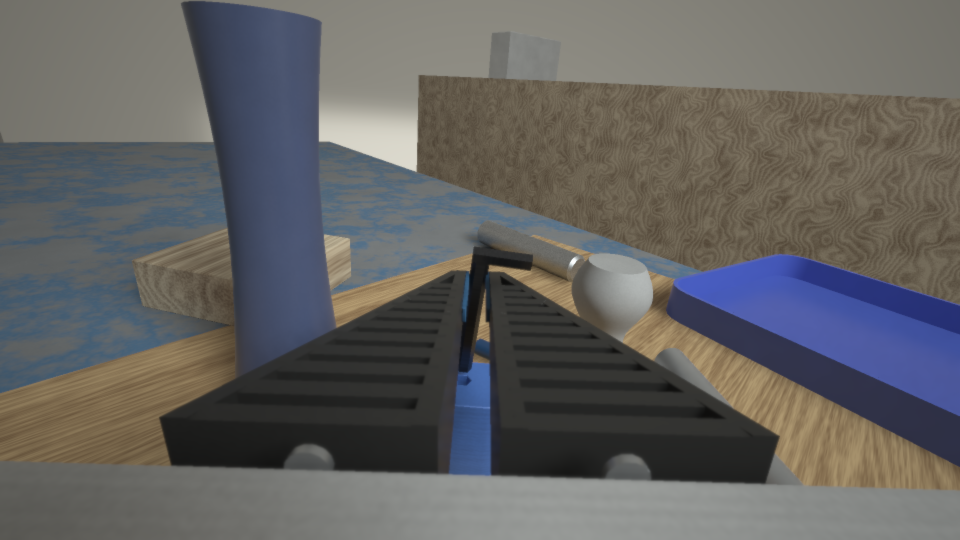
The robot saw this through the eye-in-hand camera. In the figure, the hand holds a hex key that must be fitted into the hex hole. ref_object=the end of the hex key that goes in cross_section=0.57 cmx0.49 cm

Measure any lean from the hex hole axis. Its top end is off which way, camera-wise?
Toward the camera.

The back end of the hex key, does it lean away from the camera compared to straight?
No

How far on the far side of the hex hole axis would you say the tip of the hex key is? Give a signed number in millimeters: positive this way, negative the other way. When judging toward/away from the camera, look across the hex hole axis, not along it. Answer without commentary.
3.5

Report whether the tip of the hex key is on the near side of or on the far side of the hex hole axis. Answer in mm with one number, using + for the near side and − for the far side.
-3.5

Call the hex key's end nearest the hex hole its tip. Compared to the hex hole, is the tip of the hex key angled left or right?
Left.

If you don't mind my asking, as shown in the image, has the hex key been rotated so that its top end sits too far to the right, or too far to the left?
Its top end sits 4° too far to the right.

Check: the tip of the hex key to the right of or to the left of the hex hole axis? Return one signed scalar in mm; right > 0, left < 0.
0.2

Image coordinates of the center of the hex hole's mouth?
[462, 379]

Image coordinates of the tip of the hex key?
[463, 368]

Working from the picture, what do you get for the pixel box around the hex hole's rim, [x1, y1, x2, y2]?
[453, 374, 470, 384]

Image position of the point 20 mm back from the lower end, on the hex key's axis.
[471, 321]

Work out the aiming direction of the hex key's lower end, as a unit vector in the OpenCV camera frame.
[-0.14, 0.88, 0.44]

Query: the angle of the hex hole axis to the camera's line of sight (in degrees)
54°

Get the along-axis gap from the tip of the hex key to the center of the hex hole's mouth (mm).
2.3 mm

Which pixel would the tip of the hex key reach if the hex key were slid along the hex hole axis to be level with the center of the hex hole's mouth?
[463, 373]

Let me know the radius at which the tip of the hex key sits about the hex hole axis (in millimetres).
3.5 mm
